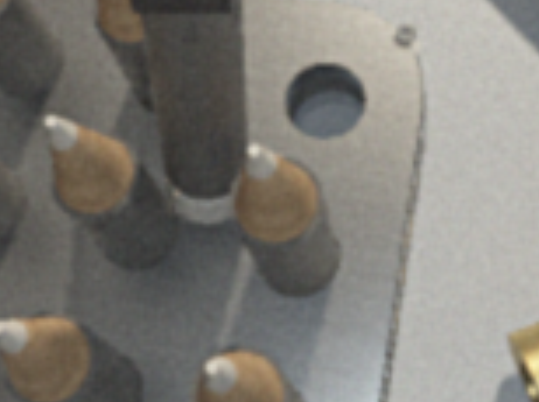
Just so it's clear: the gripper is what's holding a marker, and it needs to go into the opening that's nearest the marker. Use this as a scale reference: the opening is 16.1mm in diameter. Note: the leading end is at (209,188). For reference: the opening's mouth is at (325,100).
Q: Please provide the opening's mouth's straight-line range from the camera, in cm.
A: 25.2 cm
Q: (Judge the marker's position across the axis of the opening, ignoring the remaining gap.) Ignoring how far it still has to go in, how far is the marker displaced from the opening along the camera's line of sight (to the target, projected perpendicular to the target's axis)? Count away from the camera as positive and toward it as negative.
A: -11.9 mm
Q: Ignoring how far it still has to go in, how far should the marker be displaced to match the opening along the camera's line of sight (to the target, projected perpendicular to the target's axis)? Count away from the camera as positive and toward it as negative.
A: +11.9 mm
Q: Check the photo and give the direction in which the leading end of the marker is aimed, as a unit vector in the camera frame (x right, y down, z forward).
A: [0.05, 0.60, 0.80]
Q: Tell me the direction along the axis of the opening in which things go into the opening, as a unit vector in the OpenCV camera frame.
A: [0.17, 0.40, 0.90]
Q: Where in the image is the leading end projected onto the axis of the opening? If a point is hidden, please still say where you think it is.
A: (321,83)
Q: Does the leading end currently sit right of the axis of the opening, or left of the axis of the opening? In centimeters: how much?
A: 2.66 cm left
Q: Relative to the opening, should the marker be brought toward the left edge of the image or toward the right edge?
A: It should be brought toward the right edge.
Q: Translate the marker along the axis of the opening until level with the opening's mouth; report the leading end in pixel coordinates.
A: (216,202)
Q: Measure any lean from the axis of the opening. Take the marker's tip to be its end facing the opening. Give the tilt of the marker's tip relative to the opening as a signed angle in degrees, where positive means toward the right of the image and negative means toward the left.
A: -10°
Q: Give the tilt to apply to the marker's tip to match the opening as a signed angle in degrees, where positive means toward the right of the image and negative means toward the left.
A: +10°
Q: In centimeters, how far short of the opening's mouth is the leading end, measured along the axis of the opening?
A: 0.91 cm
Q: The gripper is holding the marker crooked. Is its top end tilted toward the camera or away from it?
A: away
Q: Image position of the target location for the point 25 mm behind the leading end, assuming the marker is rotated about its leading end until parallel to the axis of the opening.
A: (184,144)
